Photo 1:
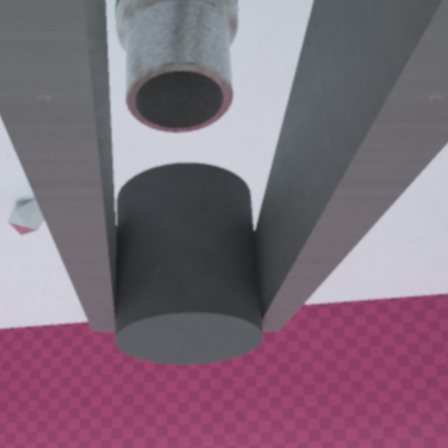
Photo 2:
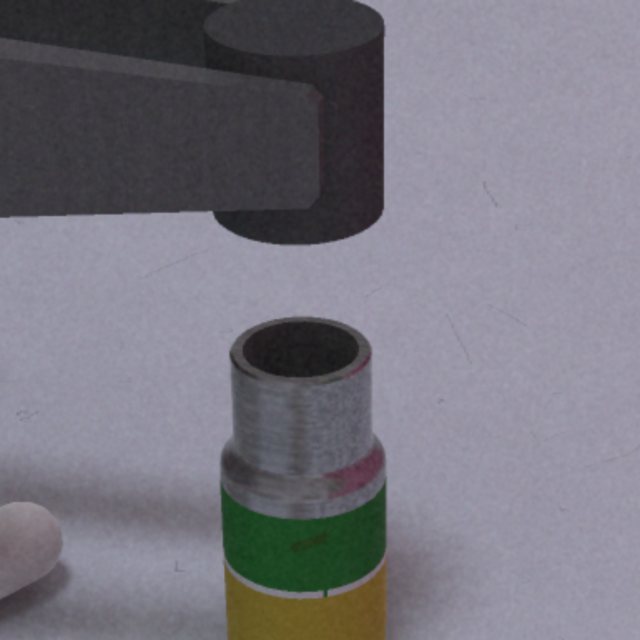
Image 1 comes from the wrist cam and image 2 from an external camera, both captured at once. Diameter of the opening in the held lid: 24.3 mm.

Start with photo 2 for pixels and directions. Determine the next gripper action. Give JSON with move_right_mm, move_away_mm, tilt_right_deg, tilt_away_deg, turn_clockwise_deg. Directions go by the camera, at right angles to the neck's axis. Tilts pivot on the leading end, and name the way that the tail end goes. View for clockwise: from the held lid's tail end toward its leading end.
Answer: {"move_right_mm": -0.1, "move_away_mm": -0.2, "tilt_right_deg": 0, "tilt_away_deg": 0, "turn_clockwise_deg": 0}
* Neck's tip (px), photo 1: (179, 101)
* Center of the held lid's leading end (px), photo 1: (183, 199)
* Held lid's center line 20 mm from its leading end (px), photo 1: (186, 290)
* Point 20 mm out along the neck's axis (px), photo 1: (181, 178)
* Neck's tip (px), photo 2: (300, 348)
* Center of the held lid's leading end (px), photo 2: (298, 208)
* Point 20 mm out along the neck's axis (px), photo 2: (298, 238)
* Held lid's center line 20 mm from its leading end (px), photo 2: (295, 88)
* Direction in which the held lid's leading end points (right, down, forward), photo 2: [0.00, 0.84, 0.54]
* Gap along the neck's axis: 25.1 mm
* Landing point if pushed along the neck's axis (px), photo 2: (301, 348)
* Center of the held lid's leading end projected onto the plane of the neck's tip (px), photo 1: (180, 101)
